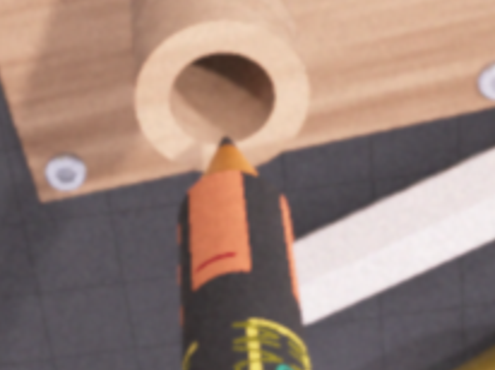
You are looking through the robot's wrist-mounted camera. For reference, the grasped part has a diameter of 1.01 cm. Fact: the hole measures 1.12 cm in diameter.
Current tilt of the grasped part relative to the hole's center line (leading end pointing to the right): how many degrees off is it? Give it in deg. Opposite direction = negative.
1
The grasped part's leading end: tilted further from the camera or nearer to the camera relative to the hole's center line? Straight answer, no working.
Further
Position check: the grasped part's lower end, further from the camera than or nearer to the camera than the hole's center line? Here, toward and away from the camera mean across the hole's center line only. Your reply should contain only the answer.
Nearer
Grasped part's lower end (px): (226, 140)
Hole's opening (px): (222, 99)
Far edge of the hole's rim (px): (228, 144)
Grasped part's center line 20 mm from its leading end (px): (234, 238)
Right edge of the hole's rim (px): (275, 92)
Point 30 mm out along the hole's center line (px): (245, 269)
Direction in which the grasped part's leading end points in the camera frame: [-0.07, -0.53, 0.85]
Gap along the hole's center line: 9.2 mm
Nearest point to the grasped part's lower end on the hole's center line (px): (228, 146)
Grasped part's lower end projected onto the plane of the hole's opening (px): (219, 93)
